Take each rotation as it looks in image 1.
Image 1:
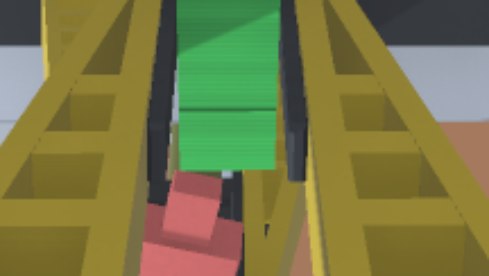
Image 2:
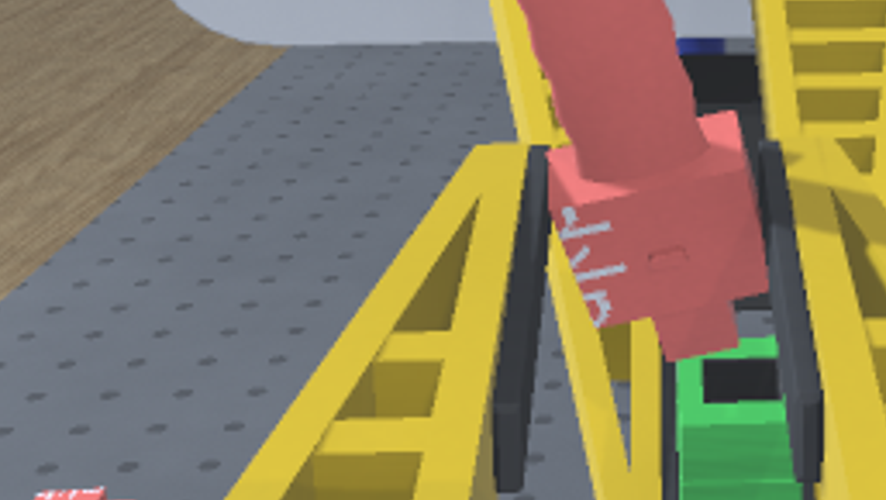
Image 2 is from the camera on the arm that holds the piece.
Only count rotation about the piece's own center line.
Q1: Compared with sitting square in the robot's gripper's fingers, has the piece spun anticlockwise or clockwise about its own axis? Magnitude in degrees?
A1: 4.2 deg clockwise
